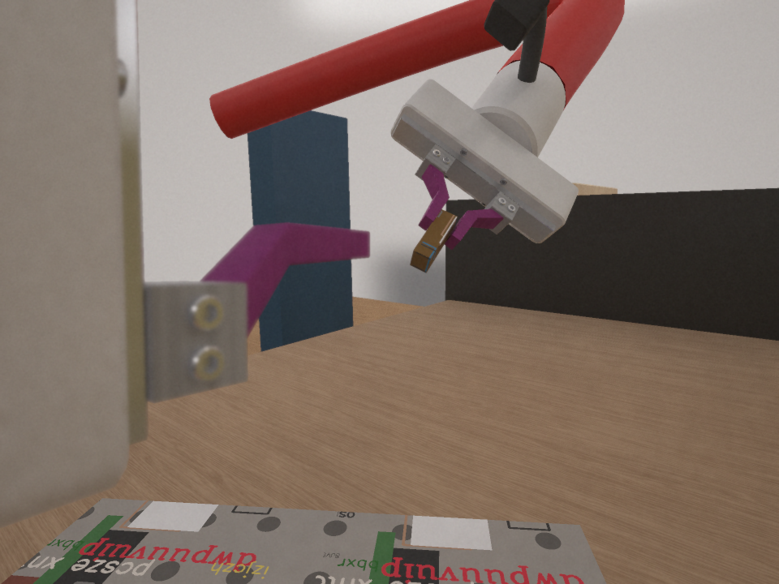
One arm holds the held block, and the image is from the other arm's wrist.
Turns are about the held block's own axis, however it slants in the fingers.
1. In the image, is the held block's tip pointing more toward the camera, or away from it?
Toward
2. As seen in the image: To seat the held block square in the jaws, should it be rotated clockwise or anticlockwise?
Clockwise
